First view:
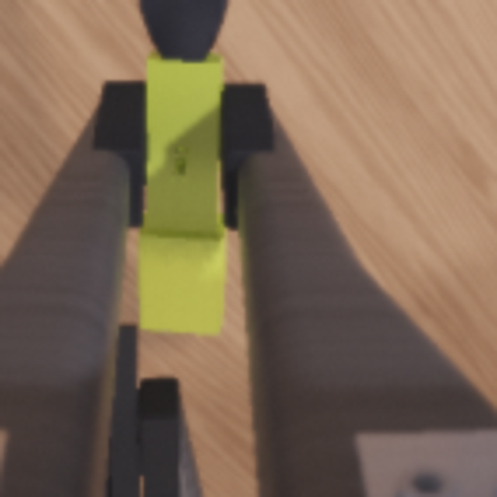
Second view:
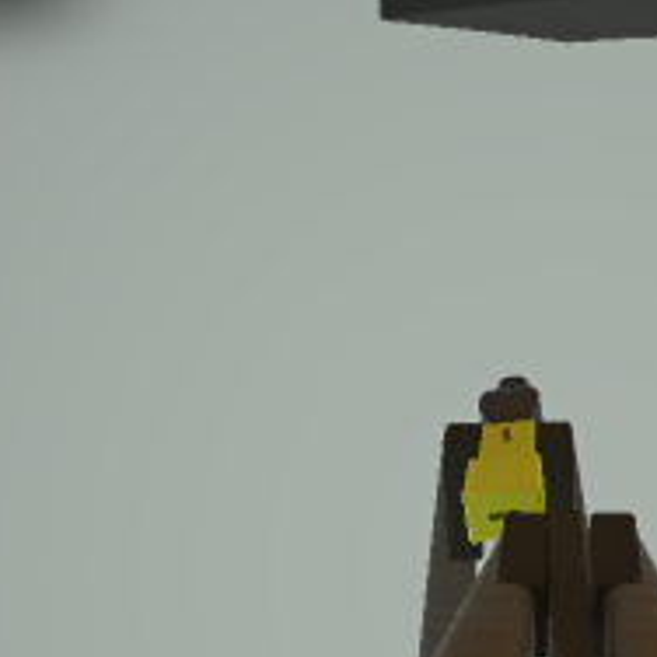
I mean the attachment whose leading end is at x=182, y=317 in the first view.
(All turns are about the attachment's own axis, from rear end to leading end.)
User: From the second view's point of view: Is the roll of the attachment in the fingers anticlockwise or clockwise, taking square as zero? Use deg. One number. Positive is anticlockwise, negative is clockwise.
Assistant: 6
